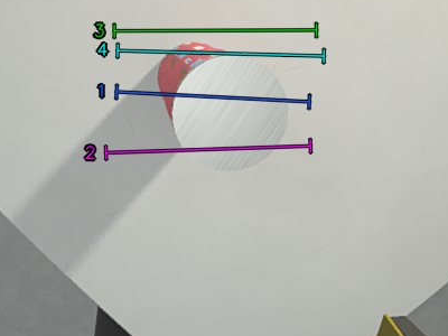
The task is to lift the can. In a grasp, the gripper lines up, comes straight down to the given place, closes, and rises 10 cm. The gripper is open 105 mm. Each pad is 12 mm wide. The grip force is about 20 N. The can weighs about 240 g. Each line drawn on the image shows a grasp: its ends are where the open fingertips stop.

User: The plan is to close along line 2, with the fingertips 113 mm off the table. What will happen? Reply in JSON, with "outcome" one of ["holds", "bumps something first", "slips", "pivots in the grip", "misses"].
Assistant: {"outcome": "slips"}
